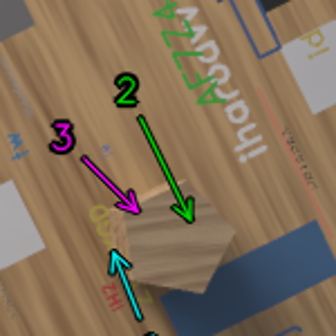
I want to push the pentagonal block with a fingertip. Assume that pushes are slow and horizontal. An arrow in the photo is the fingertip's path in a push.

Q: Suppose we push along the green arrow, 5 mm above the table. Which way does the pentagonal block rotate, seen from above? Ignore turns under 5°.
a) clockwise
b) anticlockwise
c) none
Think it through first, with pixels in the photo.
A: The push goes from (140, 117) to (190, 219).
In the photo, it goes mostly down.
The center of mass is at (166, 237). Projected to the push's height, it's at (158, 236).
The push's line passes right of the center of mass.
Pushing down, right of the center of mass, turns it clockwise.
Answer: a
